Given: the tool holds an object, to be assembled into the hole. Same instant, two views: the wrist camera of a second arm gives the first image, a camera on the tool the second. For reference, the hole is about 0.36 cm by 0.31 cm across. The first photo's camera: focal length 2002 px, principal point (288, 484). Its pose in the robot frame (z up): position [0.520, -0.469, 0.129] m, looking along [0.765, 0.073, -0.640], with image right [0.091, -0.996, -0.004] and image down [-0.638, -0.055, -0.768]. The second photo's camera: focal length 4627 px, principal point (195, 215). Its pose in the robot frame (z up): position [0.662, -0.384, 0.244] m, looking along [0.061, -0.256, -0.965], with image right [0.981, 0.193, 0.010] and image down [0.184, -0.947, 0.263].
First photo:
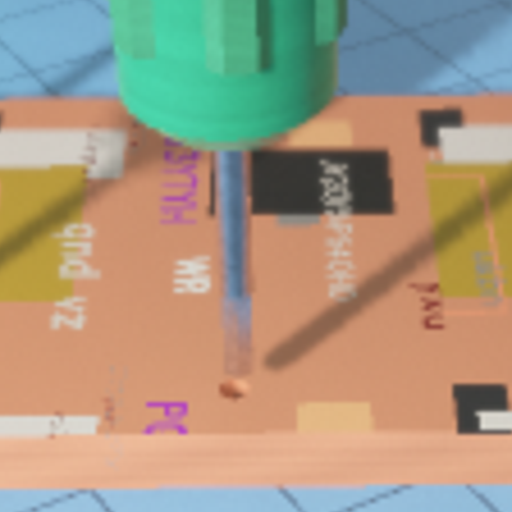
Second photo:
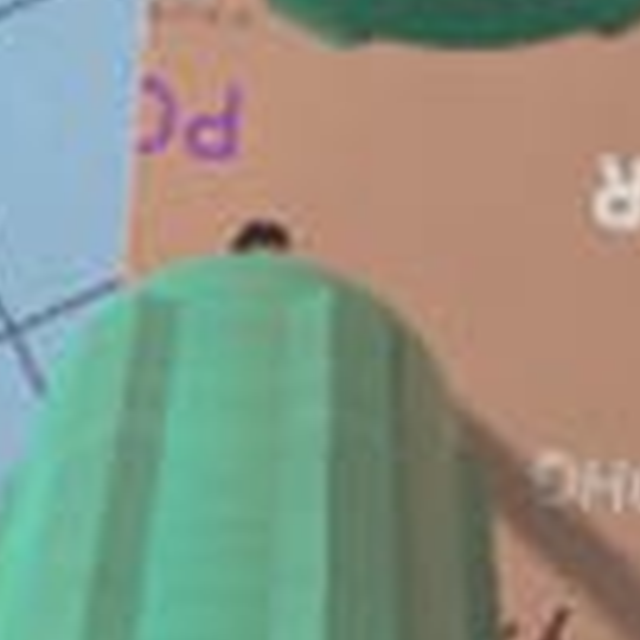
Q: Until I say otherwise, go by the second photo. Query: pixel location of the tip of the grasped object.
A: (262, 272)
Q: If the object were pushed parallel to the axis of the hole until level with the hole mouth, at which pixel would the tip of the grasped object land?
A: (261, 258)
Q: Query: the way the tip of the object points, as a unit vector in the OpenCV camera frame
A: [0.03, -0.25, 0.97]
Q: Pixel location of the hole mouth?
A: (262, 249)
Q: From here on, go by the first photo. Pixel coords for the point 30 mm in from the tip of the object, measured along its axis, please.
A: (229, 111)
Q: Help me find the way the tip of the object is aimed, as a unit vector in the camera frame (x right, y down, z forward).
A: [0.01, 0.74, 0.67]
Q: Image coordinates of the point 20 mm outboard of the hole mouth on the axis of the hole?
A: (230, 221)
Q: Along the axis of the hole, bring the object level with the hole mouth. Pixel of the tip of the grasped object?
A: (239, 389)
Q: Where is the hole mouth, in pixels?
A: (234, 389)
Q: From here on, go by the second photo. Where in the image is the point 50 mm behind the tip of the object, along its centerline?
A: (238, 580)
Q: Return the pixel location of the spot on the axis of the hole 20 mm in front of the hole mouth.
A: (272, 359)
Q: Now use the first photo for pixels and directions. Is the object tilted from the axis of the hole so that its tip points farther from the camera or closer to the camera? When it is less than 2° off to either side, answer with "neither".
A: Farther
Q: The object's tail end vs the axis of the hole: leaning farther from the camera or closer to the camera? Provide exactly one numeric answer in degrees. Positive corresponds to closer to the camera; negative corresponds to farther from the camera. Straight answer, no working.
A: 2.6
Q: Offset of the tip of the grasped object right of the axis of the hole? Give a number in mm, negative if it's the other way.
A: 0.5
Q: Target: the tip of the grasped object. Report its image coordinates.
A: (239, 369)
